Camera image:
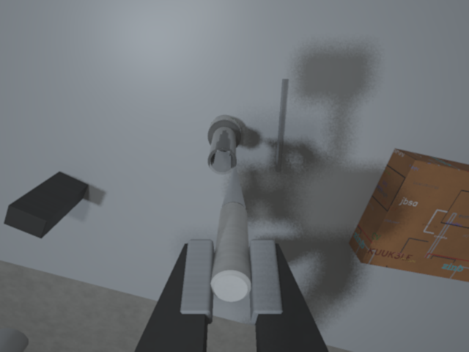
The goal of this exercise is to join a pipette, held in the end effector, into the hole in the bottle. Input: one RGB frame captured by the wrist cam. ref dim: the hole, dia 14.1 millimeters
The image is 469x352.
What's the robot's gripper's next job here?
Move the pipette 8 mm to the left. Then guide it straight in.
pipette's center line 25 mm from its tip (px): (234, 187)
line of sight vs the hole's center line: 21 degrees
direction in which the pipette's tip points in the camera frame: [0.02, -0.38, 0.93]
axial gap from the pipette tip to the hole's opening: 10 mm
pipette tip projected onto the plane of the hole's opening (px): (234, 162)
